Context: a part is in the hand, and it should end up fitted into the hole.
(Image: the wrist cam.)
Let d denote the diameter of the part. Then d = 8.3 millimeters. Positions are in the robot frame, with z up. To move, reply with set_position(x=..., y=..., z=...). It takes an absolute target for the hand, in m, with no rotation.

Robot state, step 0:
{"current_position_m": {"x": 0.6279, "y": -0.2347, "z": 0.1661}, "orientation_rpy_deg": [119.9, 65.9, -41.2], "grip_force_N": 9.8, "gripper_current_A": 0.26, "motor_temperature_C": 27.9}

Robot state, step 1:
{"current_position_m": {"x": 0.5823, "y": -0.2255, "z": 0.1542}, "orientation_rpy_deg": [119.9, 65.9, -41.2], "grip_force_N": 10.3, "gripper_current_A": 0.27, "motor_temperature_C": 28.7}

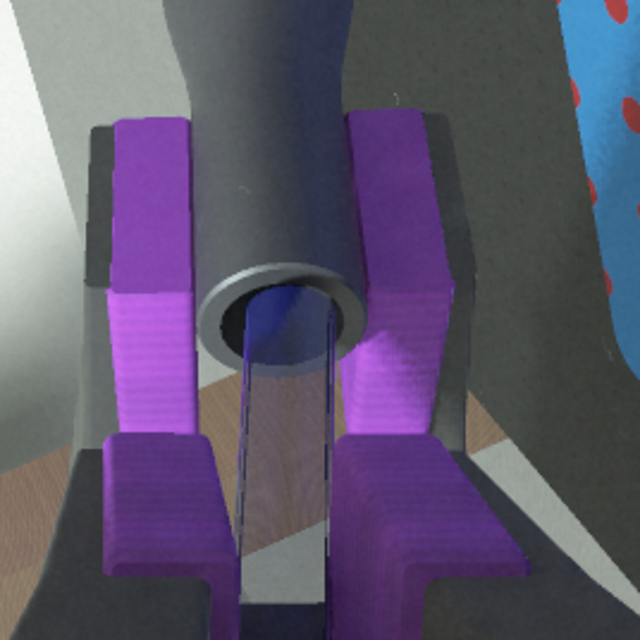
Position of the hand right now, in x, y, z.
{"x": 0.5823, "y": -0.2255, "z": 0.1542}
